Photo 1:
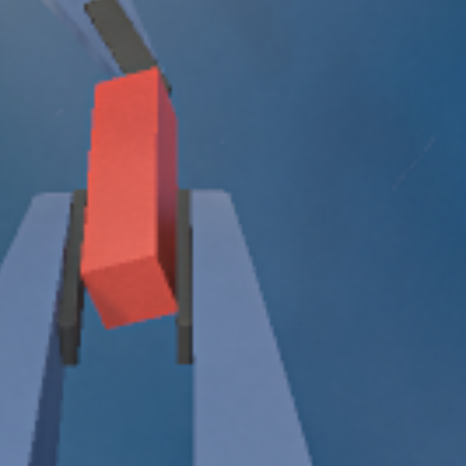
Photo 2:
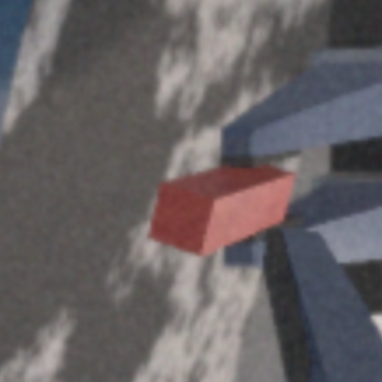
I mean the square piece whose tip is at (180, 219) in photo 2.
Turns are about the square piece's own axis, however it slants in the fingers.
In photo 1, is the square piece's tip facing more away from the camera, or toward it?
away
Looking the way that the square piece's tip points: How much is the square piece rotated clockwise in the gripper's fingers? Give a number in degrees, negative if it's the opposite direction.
-16
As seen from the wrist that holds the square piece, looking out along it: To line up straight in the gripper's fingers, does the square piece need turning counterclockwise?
no
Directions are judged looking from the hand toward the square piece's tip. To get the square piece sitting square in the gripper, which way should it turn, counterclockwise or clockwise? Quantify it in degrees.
16° clockwise
